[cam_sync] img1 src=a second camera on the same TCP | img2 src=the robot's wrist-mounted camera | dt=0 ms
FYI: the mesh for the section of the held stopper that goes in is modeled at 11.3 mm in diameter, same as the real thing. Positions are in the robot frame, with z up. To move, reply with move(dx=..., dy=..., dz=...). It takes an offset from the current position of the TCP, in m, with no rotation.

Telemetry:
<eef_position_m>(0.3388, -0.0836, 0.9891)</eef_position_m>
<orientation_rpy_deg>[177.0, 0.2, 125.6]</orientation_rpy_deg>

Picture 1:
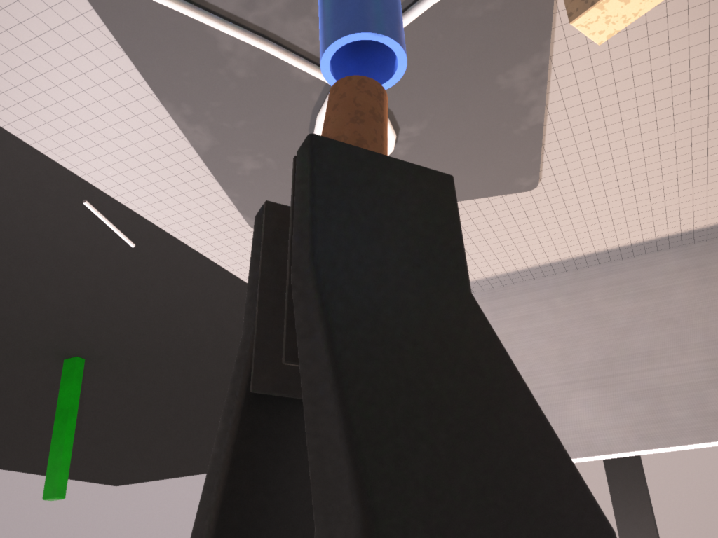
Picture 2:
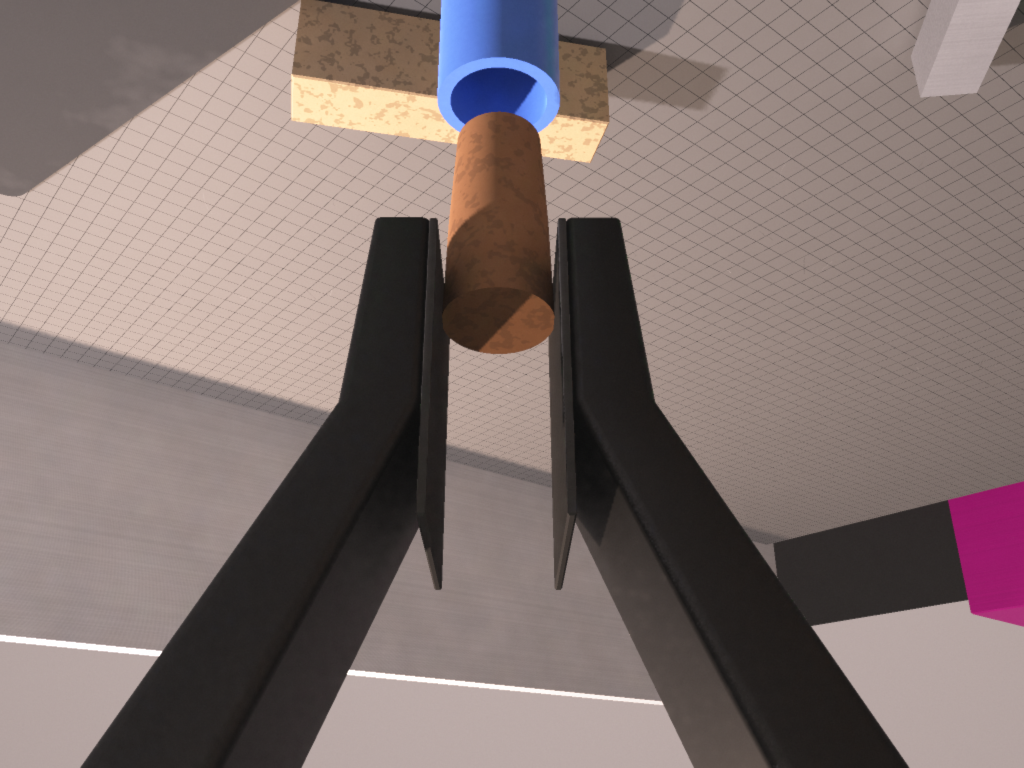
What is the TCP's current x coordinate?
0.3388 m
